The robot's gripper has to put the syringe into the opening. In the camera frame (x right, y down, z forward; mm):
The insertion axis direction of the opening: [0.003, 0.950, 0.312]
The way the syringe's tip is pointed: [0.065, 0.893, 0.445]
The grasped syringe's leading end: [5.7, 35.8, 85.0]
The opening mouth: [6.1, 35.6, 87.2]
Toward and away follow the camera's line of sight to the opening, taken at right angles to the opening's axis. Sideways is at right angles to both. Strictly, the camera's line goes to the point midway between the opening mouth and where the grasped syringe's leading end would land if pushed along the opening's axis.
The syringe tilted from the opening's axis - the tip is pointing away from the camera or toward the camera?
Away

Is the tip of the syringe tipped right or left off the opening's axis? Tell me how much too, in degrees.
3 degrees right

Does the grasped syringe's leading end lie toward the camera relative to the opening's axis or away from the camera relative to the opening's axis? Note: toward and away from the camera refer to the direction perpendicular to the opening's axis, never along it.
Toward
